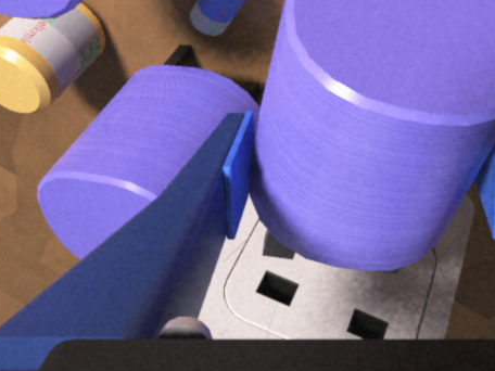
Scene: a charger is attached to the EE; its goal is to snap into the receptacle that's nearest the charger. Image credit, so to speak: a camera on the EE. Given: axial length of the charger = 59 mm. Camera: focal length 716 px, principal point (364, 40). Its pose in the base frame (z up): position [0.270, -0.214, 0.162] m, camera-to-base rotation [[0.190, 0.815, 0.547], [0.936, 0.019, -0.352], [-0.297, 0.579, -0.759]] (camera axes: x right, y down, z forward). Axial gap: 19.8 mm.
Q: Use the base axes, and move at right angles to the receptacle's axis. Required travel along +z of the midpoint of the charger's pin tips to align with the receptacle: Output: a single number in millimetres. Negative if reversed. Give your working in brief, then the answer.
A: Move right ≈ 5.2 mm, along [0.43, 0.90, -0.03]
Move to the far side ≈ 0.5 mm, along [-0.01, -0.02, -1.00]
z: 5.2 × -0.03 + 0.5 × -1.0 = -0.7 mm
Answer: -0.7
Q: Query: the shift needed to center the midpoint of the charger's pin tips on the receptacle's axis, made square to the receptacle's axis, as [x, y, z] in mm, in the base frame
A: [2.2, 4.7, -0.6]
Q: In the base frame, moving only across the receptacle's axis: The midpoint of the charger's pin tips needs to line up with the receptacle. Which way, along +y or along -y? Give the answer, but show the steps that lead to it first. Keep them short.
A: Move right ≈ 5.2 mm, along [0.43, 0.90, -0.03]
Move to the far side ≈ 0.5 mm, along [-0.01, -0.02, -1.00]
y: 5.2 × 0.9 + 0.5 × -0.02 = 4.7 mm
Answer: +y
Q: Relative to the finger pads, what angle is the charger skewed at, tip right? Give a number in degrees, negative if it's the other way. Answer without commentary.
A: -14
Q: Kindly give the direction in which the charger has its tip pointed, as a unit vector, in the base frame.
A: [0.90, -0.44, 0.00]
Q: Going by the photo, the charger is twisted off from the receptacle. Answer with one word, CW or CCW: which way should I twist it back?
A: CW
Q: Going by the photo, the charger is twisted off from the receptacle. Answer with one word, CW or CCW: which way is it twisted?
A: CCW
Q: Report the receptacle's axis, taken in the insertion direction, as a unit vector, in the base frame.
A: [0.90, -0.43, 0.00]
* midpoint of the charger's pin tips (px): (332, 218)
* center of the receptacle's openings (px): (336, 272)
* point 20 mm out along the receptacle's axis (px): (355, 224)
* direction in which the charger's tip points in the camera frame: [-0.24, 0.73, 0.64]
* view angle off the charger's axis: 36°
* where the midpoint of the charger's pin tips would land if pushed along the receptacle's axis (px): (315, 266)
